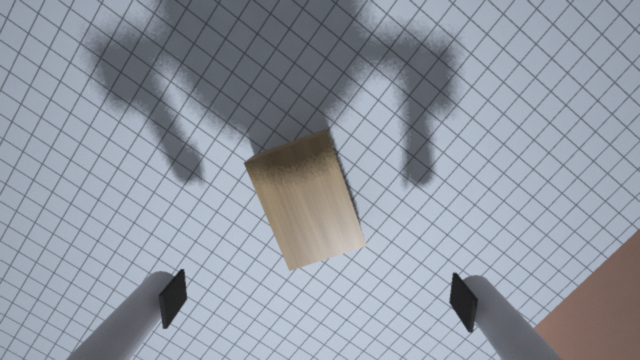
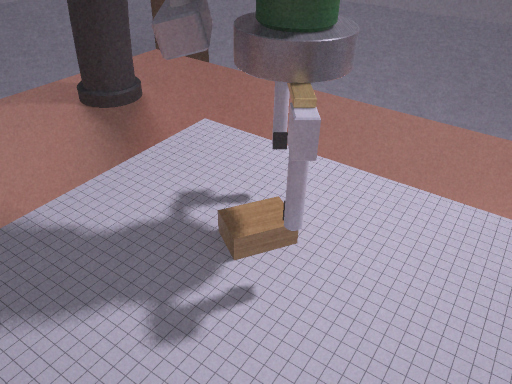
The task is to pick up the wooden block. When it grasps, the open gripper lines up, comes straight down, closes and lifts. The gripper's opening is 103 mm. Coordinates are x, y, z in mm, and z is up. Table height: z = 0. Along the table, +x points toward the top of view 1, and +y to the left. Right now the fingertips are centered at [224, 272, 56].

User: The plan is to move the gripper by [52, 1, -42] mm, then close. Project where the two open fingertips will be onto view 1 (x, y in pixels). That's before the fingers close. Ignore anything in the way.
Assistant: [208, 138] and [423, 140]

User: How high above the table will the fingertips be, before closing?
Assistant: 14 mm

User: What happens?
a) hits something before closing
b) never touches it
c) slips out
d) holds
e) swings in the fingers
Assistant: c

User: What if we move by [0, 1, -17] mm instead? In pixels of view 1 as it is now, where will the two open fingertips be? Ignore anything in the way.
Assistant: [201, 262] and [433, 265]

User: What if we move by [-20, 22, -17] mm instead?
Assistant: [158, 301] and [383, 304]
